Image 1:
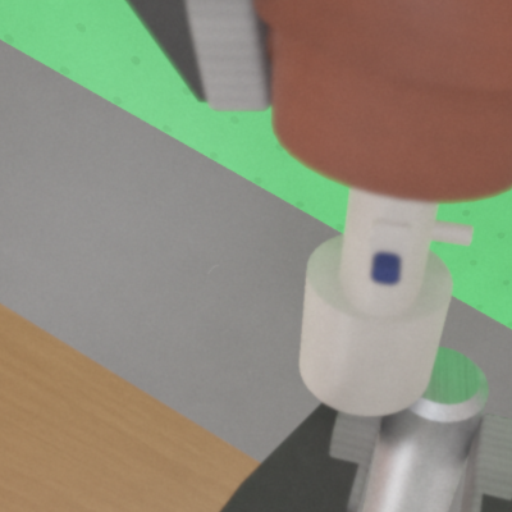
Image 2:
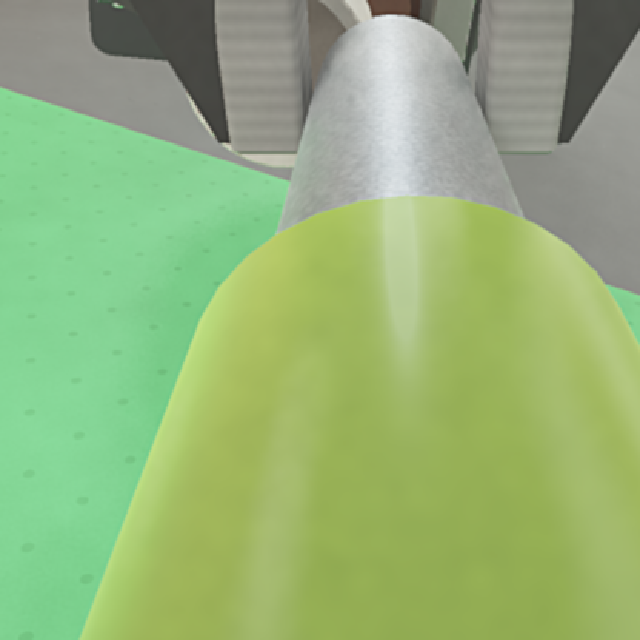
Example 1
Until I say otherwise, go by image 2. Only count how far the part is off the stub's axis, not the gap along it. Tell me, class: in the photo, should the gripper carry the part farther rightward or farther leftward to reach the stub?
It should carry it farther rightward.
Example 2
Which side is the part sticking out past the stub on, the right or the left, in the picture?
left
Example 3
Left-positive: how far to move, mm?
-13.5 mm
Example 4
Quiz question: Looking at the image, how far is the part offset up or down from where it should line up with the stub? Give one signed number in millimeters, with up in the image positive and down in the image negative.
+2.2 mm
